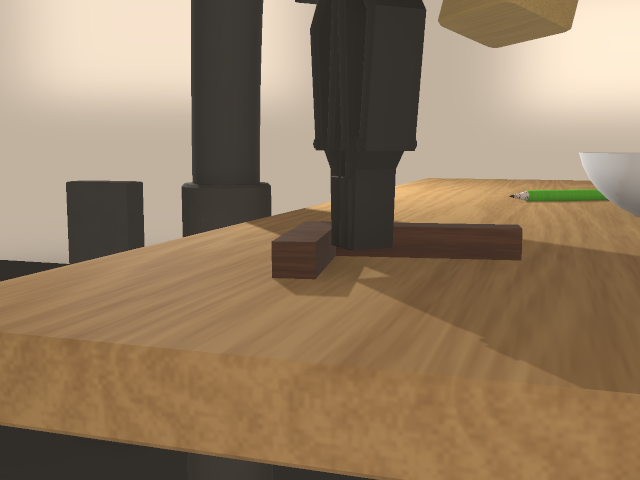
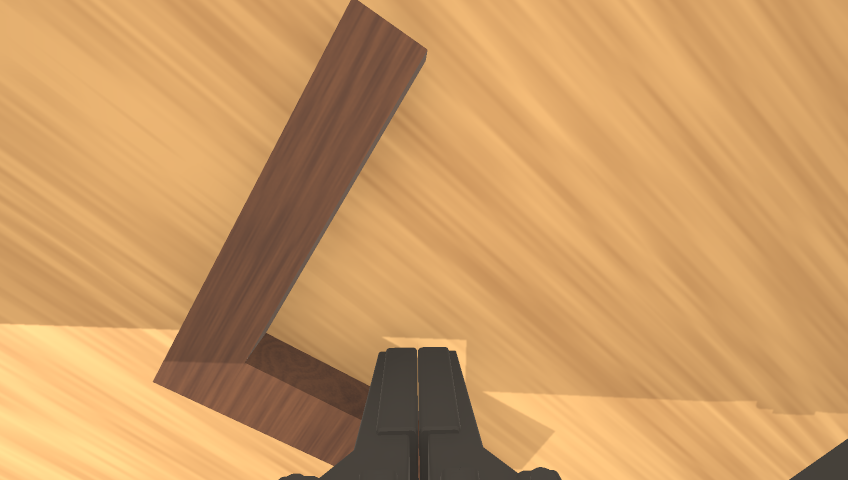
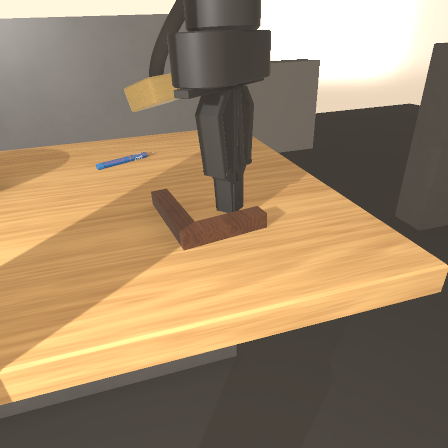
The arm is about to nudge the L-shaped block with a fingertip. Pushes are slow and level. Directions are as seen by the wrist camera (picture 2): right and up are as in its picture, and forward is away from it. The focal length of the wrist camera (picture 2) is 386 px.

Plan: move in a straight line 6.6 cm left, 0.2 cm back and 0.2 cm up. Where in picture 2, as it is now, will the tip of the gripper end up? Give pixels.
(191, 377)

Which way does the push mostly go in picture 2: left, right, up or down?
left

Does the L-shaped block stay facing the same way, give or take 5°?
No.

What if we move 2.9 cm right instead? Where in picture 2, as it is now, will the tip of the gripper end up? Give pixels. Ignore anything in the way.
(515, 380)

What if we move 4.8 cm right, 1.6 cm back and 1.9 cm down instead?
(604, 475)

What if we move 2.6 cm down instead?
(417, 465)

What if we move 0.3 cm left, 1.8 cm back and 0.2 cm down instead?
(406, 412)
